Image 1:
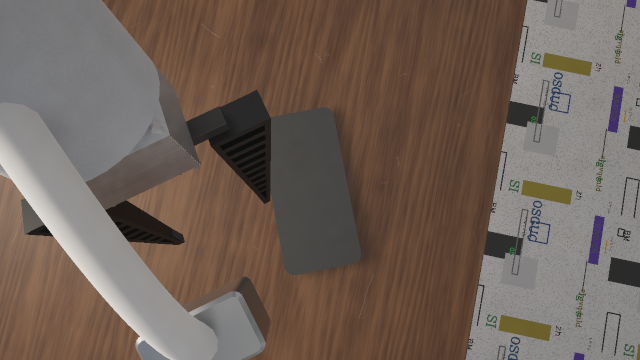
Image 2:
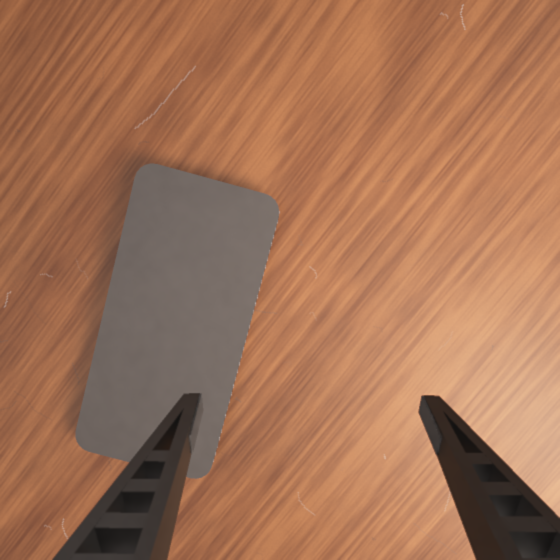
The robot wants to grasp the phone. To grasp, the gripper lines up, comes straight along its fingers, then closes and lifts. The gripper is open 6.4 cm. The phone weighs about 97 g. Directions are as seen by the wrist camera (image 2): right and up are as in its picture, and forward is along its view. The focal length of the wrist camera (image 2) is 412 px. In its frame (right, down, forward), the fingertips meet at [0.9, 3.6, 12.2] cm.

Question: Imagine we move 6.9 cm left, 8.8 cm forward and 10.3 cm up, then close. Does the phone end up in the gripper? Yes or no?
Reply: No
